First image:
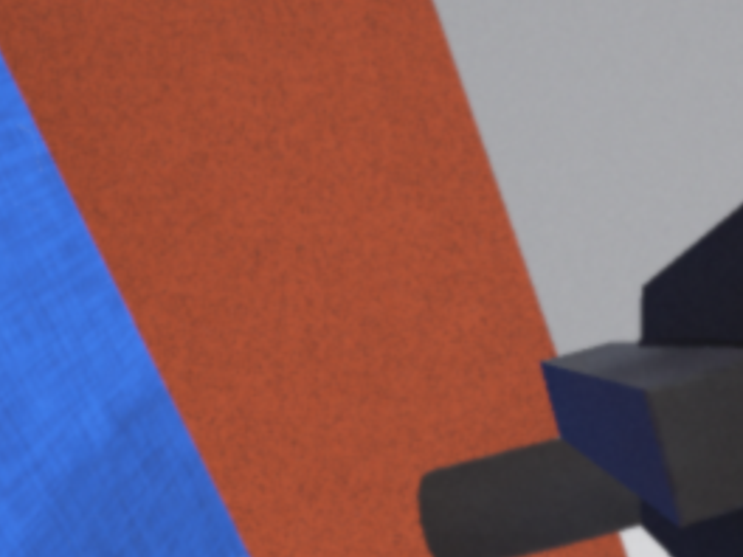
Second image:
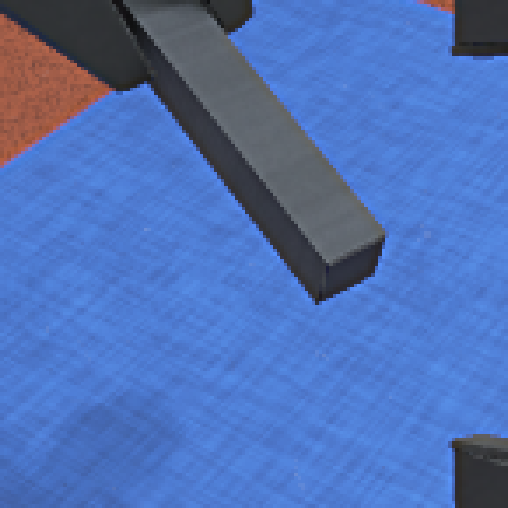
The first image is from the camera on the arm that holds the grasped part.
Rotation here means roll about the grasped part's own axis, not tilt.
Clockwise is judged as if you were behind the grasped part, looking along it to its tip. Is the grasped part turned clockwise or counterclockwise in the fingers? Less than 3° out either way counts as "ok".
Counterclockwise
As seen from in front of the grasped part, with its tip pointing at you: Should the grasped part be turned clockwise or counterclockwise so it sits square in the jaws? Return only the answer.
Counterclockwise
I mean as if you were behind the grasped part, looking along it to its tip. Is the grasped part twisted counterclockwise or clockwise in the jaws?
Counterclockwise
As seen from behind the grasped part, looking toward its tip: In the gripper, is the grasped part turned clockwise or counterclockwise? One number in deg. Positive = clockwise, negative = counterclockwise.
-15
